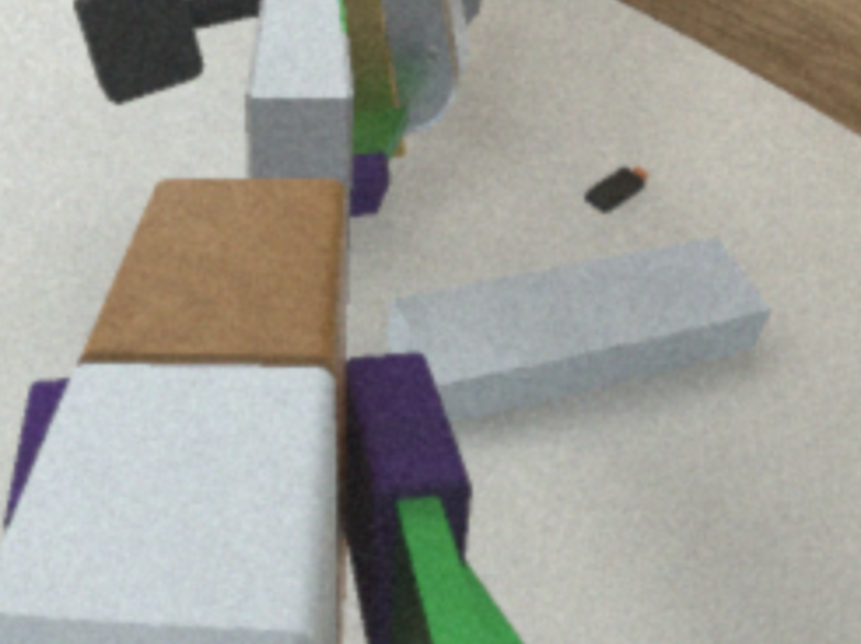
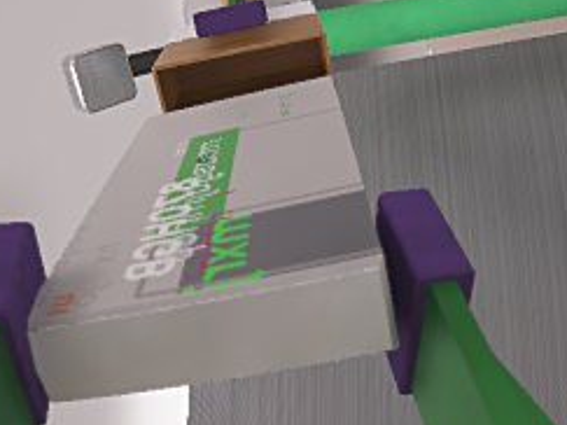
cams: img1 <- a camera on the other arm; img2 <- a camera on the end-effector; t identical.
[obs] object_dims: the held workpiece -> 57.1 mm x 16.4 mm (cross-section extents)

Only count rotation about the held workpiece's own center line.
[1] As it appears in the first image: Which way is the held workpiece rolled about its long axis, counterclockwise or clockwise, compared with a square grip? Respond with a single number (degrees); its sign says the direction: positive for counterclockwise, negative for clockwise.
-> -11
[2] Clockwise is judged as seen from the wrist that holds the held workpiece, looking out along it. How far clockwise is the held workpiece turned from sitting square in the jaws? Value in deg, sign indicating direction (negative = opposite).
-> -11
